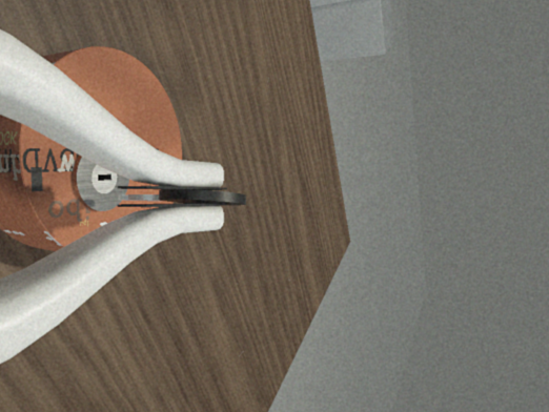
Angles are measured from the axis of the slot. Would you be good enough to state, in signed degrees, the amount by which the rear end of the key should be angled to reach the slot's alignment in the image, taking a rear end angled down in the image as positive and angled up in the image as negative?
+3°

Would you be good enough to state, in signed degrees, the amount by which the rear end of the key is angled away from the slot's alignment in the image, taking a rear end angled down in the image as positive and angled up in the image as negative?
-3°

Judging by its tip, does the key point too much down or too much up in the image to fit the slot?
down

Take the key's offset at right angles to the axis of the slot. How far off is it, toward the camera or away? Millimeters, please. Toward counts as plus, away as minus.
+2.8 mm

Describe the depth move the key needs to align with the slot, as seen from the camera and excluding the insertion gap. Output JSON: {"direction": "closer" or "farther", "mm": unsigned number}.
{"direction": "farther", "mm": 2.8}

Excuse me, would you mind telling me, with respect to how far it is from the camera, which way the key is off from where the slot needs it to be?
Too near the camera

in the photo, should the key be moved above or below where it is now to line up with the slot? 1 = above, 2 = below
1

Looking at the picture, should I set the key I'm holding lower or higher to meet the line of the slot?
higher

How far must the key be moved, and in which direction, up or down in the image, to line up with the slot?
7.1 mm up

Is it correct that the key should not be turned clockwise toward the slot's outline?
Yes

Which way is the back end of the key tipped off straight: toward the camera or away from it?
The back end is tipped toward the camera.
